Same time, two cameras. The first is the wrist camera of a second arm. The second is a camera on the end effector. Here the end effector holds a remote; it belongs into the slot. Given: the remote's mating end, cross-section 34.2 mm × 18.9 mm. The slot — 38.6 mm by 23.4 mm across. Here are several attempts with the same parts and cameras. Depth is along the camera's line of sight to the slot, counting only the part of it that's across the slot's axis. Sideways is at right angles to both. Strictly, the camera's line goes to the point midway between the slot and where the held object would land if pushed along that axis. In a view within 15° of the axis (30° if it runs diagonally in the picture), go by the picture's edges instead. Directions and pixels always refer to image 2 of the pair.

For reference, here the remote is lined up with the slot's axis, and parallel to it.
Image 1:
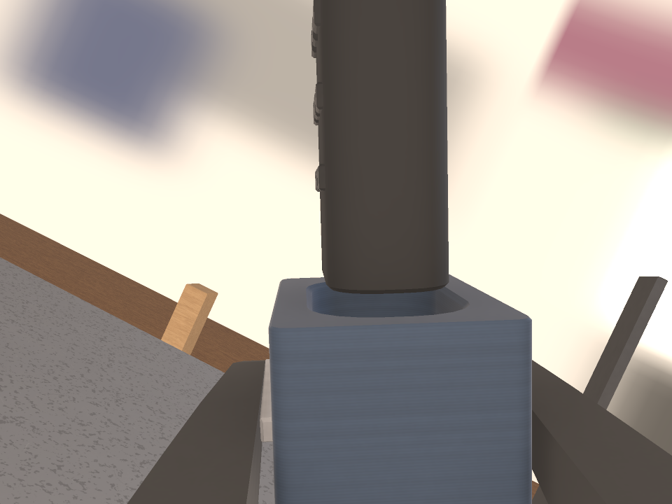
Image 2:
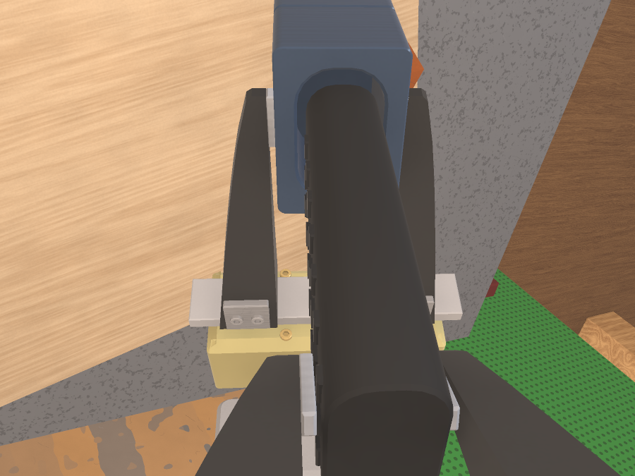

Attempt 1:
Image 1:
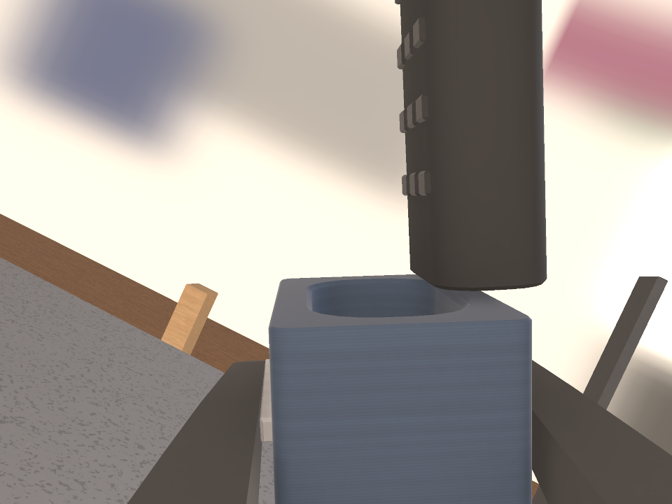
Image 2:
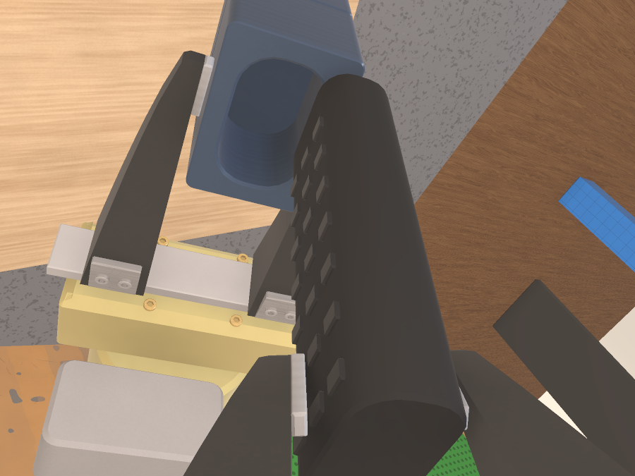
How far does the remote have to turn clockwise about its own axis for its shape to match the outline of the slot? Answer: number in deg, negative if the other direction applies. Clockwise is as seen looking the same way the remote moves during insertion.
0.2
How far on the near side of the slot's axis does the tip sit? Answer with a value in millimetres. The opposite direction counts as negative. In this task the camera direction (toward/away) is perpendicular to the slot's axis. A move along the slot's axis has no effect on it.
-1.6
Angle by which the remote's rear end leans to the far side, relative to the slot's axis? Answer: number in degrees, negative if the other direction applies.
-0.5
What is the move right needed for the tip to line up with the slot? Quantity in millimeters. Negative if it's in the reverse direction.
-18.2
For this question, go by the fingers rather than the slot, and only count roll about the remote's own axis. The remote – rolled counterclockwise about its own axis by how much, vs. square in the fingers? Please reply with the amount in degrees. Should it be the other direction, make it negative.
-18.8
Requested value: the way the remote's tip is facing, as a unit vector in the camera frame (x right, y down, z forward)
[-0.06, -0.67, 0.74]

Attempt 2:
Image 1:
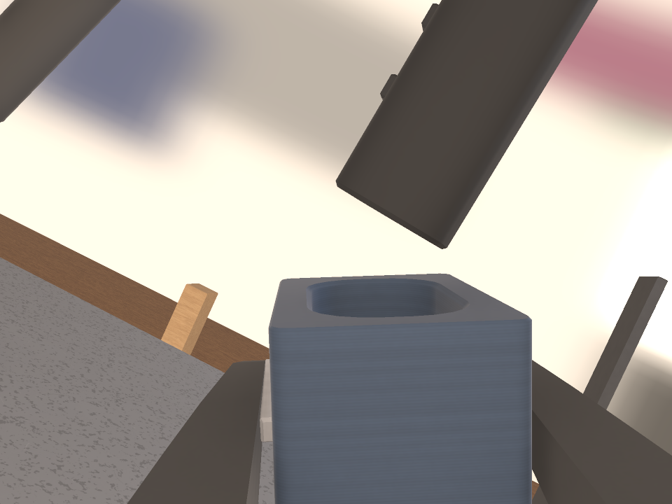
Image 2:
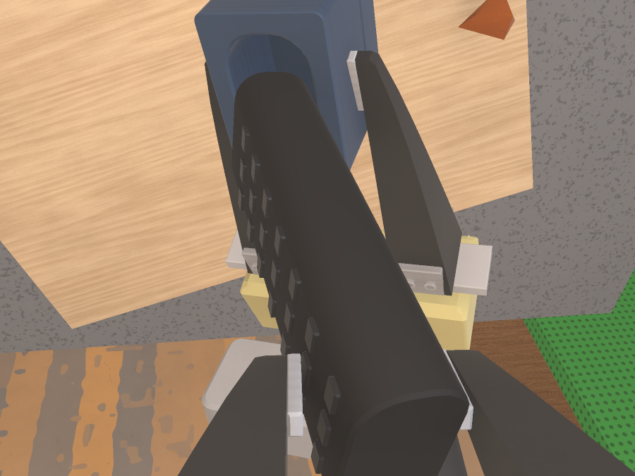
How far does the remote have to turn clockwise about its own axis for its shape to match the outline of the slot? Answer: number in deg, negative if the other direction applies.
-16.8
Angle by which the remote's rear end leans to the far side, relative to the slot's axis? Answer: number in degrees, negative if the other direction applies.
-19.4
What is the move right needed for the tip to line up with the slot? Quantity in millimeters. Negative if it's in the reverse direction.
-2.4
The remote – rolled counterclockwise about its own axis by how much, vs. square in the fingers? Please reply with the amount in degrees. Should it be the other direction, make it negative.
-6.7
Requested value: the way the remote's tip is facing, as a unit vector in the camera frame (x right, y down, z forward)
[-0.28, -0.66, 0.70]

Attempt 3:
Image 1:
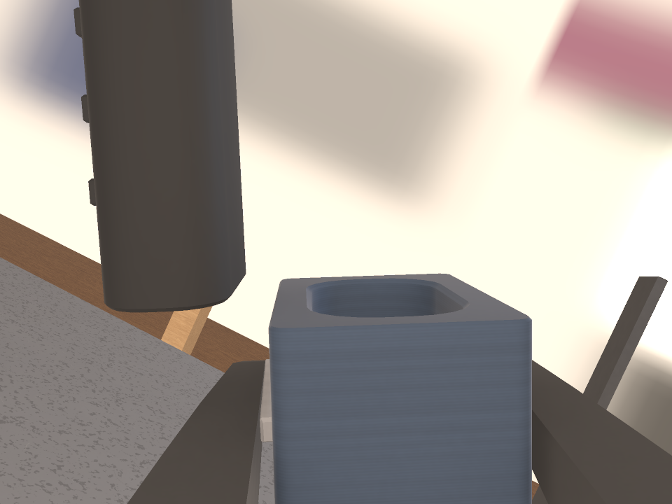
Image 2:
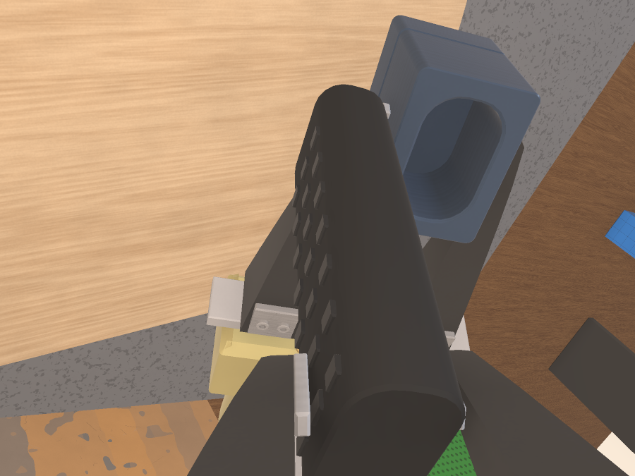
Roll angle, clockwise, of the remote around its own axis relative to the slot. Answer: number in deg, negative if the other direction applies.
1.8
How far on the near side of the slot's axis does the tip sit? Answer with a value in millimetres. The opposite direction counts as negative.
19.1
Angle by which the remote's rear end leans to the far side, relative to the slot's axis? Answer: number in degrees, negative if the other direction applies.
1.9
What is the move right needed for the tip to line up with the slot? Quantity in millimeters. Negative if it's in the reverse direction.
27.0
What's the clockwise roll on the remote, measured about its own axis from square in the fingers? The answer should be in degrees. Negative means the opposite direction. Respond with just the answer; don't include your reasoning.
15.7
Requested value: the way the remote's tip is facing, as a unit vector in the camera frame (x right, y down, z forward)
[-0.07, -0.63, 0.77]

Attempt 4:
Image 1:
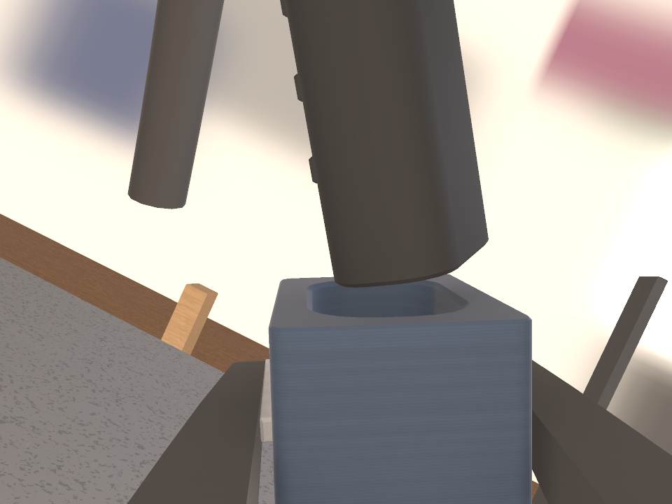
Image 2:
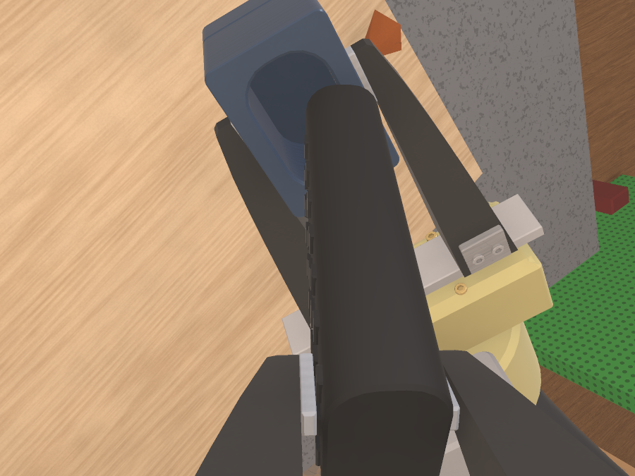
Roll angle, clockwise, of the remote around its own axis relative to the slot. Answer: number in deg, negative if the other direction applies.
28.1
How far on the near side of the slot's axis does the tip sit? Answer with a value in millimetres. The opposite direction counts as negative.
-6.3
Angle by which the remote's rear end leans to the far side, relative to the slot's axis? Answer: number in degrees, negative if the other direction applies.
2.4
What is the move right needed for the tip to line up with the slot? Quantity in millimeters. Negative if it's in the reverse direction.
-5.9
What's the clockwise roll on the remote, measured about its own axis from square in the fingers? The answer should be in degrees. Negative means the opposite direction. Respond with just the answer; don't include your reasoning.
0.0
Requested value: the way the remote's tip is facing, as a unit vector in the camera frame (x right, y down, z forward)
[-0.07, -0.63, 0.77]

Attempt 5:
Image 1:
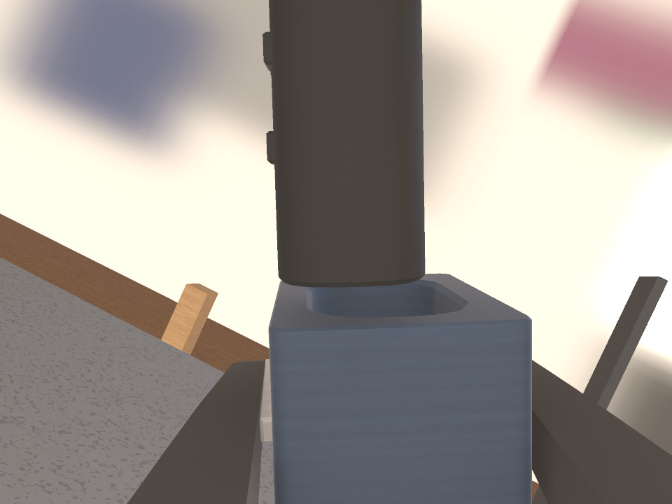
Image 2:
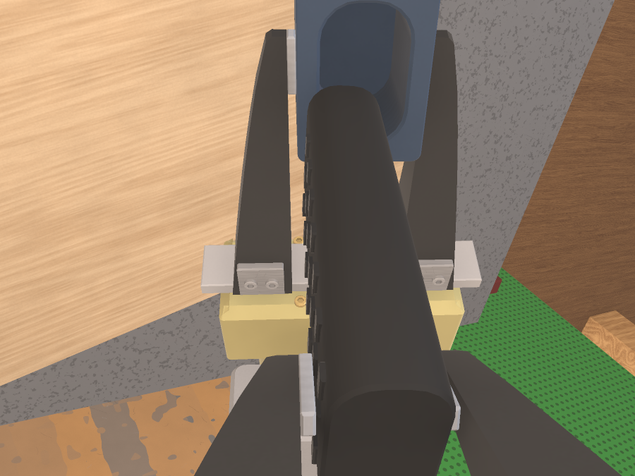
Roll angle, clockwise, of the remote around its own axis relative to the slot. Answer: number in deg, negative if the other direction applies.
3.0
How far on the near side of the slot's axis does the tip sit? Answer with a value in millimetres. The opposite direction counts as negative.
-14.3
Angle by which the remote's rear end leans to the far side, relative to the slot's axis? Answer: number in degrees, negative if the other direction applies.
0.0
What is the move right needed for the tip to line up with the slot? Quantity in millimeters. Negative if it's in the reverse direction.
9.3
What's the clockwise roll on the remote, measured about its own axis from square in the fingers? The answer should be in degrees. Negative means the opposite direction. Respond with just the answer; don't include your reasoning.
3.0
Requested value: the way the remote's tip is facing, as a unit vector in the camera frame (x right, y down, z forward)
[-0.07, -0.63, 0.77]
